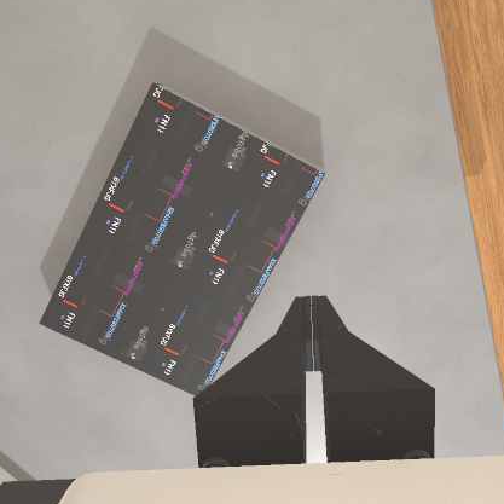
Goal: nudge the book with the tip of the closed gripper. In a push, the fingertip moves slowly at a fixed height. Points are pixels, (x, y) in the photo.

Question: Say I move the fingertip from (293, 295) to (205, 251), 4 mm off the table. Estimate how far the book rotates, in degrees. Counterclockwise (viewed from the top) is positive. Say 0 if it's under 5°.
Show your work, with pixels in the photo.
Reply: In the photo, it goes mostly left.
The center of mass is at (183, 245).
The push's line passes through the center of mass.
Pushing left, through the center of mass, slides it with almost no turn.
Answer: 0
